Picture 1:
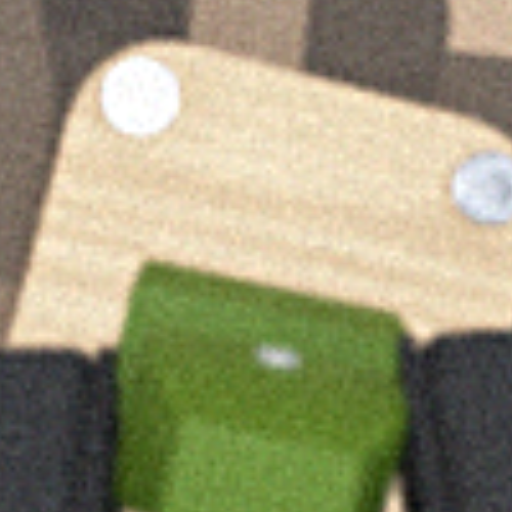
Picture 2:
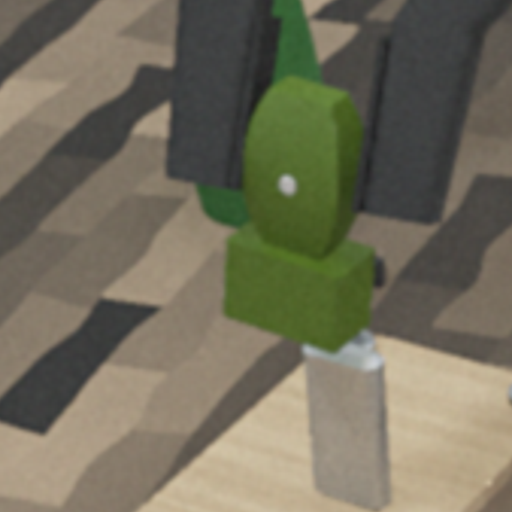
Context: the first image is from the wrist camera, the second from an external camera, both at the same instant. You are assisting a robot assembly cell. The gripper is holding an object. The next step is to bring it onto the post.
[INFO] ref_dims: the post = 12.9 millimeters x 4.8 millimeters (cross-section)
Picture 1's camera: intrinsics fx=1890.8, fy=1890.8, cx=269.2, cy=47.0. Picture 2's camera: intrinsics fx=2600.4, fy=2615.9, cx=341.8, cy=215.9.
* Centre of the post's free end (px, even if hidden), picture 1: (202, 485)
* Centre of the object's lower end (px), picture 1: (257, 358)
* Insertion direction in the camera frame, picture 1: [-0.12, 0.03, 0.99]
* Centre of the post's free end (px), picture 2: (343, 346)
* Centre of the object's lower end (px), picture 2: (296, 321)
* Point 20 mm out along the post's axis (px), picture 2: (334, 225)
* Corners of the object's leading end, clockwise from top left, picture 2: (220, 316), (259, 286), (372, 325), (334, 356)
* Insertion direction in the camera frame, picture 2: [0.06, 0.87, 0.49]
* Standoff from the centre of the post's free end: 10.3 mm
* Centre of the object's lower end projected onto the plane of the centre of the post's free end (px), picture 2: (301, 383)
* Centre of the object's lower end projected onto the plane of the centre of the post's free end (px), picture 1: (241, 340)

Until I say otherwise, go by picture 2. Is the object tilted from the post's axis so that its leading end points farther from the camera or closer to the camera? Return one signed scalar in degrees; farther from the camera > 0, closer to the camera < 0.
-1

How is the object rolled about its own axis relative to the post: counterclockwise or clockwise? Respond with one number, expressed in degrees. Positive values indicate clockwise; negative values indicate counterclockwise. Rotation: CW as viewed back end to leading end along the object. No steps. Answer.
-2

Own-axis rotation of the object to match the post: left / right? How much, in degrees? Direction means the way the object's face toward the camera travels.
Left, 2 degrees

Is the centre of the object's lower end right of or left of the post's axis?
Left

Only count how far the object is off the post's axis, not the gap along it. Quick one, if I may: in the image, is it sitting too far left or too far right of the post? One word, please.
left

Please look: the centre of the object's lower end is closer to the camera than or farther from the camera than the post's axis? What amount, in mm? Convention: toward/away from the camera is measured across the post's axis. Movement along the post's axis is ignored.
Closer, 8.9 mm

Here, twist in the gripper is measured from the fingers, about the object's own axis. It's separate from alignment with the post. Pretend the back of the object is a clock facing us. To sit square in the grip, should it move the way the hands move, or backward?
It should move backward, 15°.

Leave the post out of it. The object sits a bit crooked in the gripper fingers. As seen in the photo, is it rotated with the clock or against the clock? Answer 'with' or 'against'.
with

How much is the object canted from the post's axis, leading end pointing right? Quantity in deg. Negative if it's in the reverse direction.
-7

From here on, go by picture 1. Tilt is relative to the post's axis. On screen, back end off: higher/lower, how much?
Lower, 3°

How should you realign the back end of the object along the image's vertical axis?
Tilt it up
